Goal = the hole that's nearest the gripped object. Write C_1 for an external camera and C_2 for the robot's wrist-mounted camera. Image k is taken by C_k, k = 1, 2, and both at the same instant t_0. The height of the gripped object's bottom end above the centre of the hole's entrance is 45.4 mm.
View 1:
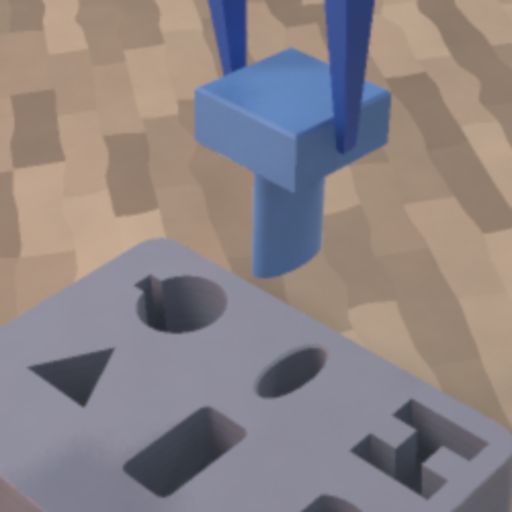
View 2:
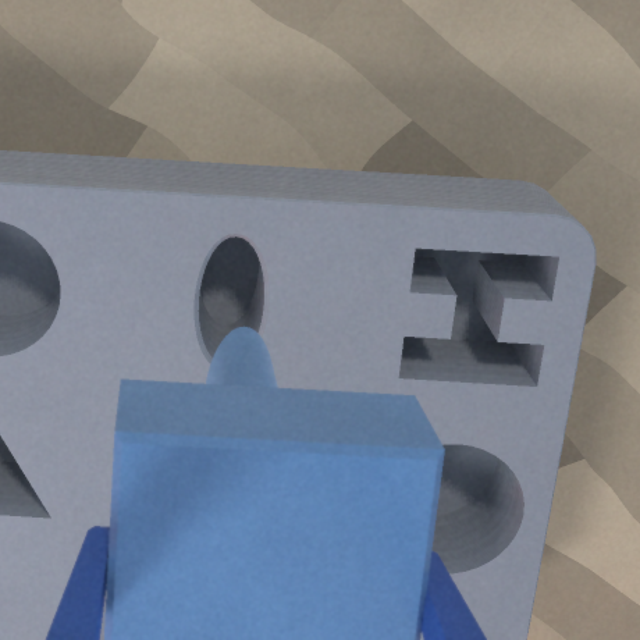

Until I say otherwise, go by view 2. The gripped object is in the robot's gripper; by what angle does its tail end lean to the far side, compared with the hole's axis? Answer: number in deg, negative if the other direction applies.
-4
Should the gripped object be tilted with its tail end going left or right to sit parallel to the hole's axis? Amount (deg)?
Left, 2 degrees
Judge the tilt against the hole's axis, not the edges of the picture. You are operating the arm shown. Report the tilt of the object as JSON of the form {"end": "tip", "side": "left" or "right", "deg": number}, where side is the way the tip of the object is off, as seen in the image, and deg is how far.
{"end": "tip", "side": "left", "deg": 2}
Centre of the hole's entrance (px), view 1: (292,370)
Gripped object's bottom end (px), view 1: (287,260)
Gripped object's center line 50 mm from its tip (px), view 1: (292,120)
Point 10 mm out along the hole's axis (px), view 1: (291,347)
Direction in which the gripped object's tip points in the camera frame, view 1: [-0.04, 0.86, 0.51]
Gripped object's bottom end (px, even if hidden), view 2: (238,400)
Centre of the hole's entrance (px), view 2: (231,304)
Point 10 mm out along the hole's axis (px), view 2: (232,322)
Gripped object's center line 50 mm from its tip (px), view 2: (260,548)
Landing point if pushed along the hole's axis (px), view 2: (232,304)
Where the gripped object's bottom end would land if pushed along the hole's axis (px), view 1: (292,370)
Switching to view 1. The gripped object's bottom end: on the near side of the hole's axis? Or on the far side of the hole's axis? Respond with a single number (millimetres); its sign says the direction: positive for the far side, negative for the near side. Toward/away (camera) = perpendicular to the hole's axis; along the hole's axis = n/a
-0.1
